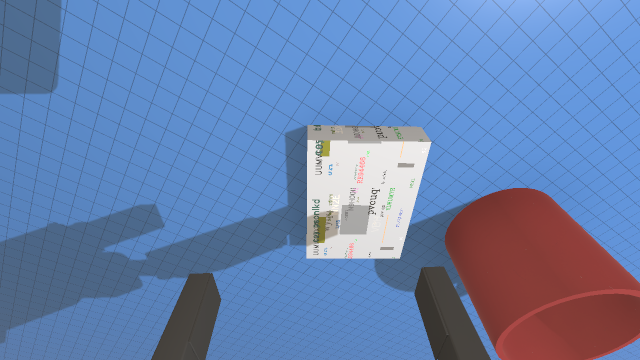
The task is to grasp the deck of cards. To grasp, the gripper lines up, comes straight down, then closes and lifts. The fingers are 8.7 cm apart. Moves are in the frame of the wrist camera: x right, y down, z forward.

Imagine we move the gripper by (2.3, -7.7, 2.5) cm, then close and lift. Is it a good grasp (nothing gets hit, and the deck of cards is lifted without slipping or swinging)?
No.
